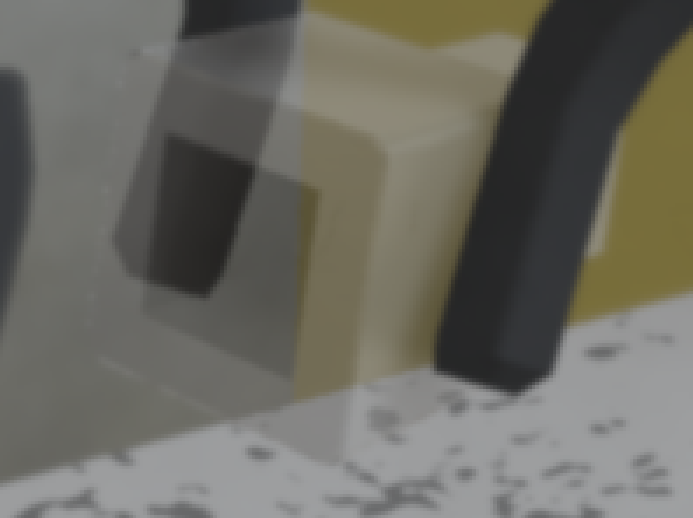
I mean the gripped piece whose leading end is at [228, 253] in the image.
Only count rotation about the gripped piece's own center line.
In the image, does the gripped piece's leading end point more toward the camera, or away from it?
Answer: Toward

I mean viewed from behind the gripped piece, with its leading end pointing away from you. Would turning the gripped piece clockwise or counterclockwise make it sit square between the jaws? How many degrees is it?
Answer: 5.8° clockwise

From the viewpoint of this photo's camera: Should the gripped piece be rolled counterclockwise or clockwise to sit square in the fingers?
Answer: Counterclockwise
